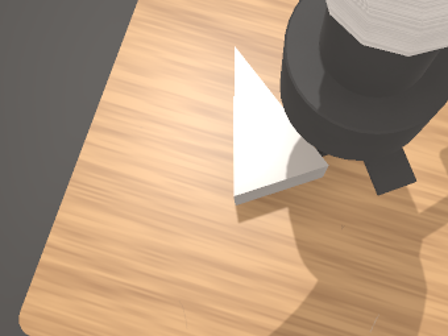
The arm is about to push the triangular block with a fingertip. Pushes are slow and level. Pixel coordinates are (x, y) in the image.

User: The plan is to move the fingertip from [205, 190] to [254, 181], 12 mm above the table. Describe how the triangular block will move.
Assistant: It slides, and turns counterclockwise by about 25° (seen from above).
